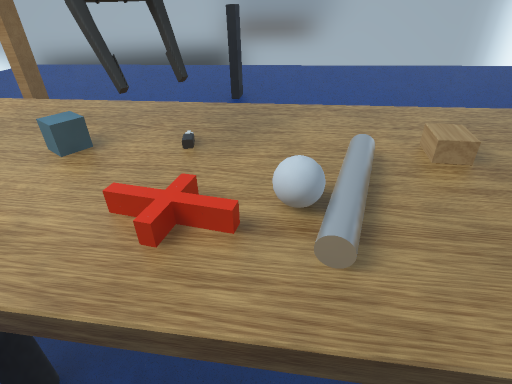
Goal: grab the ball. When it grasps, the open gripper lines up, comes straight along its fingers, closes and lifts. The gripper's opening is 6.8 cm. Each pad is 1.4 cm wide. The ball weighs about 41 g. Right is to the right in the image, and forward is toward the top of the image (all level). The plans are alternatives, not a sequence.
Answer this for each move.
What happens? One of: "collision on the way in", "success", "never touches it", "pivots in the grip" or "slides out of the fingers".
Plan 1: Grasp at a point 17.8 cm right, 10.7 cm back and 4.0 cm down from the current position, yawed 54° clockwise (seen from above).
never touches it
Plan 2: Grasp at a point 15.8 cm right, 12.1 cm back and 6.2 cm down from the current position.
success
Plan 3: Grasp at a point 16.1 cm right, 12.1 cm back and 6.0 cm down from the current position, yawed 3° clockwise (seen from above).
success
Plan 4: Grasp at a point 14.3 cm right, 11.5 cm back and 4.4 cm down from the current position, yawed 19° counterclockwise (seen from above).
never touches it
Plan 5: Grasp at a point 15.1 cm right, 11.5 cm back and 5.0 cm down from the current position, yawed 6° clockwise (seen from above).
slides out of the fingers
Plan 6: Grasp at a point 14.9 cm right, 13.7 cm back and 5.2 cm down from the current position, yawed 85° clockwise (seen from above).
slides out of the fingers
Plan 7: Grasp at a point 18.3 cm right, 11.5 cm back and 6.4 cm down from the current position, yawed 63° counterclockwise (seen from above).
collision on the way in
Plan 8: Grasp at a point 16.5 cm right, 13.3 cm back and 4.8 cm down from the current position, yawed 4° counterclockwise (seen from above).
slides out of the fingers
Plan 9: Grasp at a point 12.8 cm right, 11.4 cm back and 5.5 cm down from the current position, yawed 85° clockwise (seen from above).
collision on the way in
